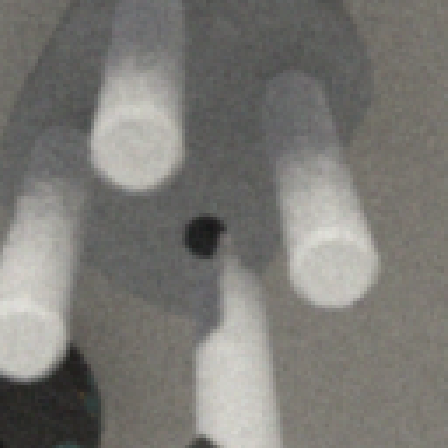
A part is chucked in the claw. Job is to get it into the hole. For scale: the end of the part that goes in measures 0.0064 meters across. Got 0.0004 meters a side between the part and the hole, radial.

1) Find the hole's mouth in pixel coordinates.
(205, 237)
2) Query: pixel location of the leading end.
(224, 236)
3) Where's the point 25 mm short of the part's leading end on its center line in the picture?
(228, 293)
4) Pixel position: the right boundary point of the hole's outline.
(228, 236)
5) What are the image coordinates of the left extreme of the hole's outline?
(183, 238)
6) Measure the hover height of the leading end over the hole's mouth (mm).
6.0
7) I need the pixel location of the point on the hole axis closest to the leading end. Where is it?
(206, 249)
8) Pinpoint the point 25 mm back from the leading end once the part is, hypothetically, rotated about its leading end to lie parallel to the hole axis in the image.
(228, 293)
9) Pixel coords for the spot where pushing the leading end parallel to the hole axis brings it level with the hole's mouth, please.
(223, 224)
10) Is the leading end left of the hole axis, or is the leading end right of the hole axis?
right
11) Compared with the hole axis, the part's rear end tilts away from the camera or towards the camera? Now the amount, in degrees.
0°
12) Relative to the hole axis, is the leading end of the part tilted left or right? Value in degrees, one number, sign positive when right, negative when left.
0
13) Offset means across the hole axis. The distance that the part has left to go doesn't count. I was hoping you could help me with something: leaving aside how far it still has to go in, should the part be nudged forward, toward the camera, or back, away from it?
back
